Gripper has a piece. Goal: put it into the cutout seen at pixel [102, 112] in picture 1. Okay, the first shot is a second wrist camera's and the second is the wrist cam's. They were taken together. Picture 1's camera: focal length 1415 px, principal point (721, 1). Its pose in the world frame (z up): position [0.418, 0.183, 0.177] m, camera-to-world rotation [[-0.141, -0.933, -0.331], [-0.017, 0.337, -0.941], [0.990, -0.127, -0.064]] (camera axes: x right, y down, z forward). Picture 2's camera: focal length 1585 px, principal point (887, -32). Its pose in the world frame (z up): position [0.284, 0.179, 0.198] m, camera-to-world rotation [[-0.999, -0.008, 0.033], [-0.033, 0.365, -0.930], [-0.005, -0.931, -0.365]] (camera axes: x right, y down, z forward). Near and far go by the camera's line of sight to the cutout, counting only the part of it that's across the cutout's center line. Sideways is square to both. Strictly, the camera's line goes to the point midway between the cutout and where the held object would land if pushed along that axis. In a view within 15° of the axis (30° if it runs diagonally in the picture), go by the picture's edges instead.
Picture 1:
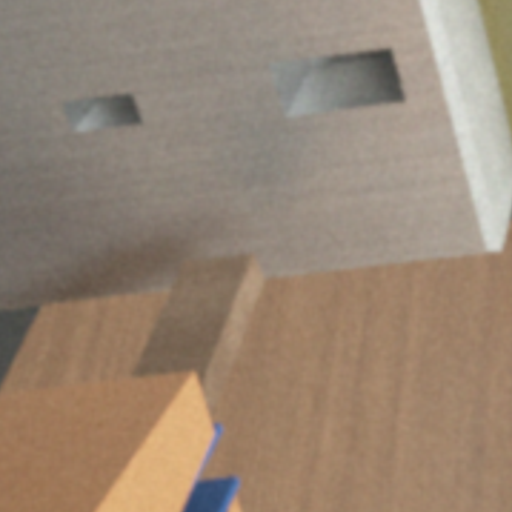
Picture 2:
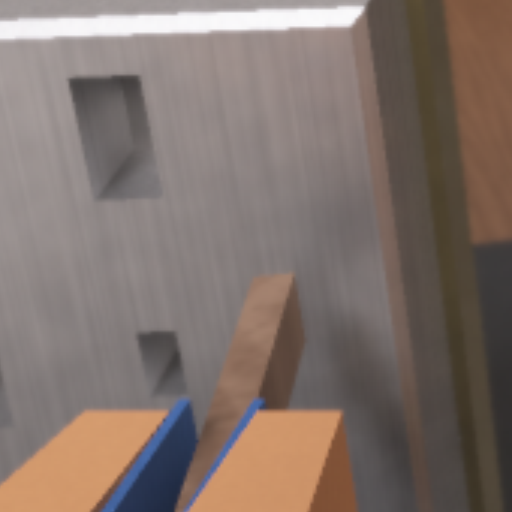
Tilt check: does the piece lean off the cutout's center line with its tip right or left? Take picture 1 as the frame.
Left
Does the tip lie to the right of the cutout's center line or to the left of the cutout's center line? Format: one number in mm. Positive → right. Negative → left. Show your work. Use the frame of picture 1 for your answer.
Tip at (225, 267), cutout at (102, 112)
Gap along the axis ≈ 8.9 mm
Pushed straight in, it lands at (249, 219)
Its miss has a component of 182.2 px right
Scale that way ≈ 9.28 px/mm
Offset = 182.2 / 9.28 = 19.6 mm
Answer: 19.6
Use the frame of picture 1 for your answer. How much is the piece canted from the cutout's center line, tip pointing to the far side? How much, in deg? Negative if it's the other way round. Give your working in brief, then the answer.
Tip at (225, 267)
10 mm back along its center line: (197, 335)
If it were straight, that would be at (194, 328)
The difference has a component of 5.7 px to the far side
At about 7.63 px/mm, that's 5.7 / 7.63 = 0.7 mm
Its back end leans asin(0.7 / 10) = 4° that way, so its tip points to the near side
Answer: -4
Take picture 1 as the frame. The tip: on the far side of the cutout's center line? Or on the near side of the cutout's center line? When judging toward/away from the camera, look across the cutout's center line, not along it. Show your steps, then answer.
Picture 1: tip at (225, 267), cutout at (102, 112)
Picture 2: tip at (280, 307), cutout at (162, 364)
Let g be the gap along the axis, d the offset away from picture 1's camera, and s the offset to the right in picture 1
s ≈ 19.6 mm
In picture 1 it looks 6.9 mm out along the axis: 0.62 g + 0.78 d - 0.07 s = 6.9
In picture 2 it looks 7.0 mm across the axis (right is positive): 0.98 d + 0.18 s = 7.0
Solving: g = 8.9 mm, d = 3.5 mm
Answer: Far side
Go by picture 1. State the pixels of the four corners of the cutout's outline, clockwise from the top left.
(60, 101), (131, 92), (143, 123), (73, 132)
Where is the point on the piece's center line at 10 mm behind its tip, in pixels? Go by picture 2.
(262, 367)
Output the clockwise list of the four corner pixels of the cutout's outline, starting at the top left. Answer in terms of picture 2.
(136, 332), (175, 330), (188, 394), (149, 397)
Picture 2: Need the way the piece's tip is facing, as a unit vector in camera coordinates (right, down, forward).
[-0.18, -0.36, 0.91]
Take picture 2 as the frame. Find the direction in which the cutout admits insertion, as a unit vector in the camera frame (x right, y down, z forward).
[-0.09, -0.36, 0.93]
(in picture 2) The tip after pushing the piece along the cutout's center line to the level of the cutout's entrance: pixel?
(303, 258)
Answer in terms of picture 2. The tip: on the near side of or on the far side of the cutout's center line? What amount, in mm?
Near side, 18.5 mm
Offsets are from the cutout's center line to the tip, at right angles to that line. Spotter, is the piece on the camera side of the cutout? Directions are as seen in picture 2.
Yes
